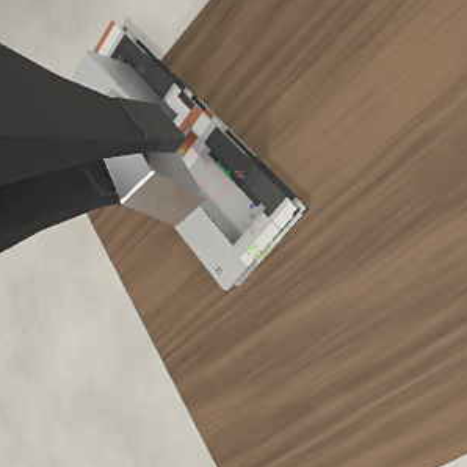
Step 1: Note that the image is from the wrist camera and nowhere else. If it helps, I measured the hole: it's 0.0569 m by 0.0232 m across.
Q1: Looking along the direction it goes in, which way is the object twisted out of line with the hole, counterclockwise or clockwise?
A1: It's twisted 3.7° clockwise out of line.

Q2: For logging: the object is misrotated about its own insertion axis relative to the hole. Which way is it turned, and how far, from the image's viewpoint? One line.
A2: clockwise 3.7 degrees

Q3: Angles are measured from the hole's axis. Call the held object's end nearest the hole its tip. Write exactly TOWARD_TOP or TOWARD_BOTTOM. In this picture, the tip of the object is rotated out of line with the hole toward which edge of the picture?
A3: TOWARD_BOTTOM

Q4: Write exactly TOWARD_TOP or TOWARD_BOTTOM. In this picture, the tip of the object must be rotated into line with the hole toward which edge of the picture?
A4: TOWARD_TOP

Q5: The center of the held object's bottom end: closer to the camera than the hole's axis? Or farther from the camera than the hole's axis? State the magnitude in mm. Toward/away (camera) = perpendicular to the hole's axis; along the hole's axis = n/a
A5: farther, 4.8 mm

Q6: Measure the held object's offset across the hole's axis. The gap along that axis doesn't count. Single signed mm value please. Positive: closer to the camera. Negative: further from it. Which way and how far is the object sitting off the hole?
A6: -4.8
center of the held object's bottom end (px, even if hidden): (168, 170)
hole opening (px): (208, 182)
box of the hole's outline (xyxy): [160, 124, 264, 245]
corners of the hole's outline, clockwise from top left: (186, 124), (264, 208), (232, 245), (160, 160)
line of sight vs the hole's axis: 33.5°
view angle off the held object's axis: 45.1°
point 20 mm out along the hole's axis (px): (182, 181)
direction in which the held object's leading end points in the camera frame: [0.55, 0.37, 0.75]
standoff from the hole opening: 23.4 mm
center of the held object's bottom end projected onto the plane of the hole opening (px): (199, 172)
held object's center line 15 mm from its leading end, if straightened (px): (144, 169)
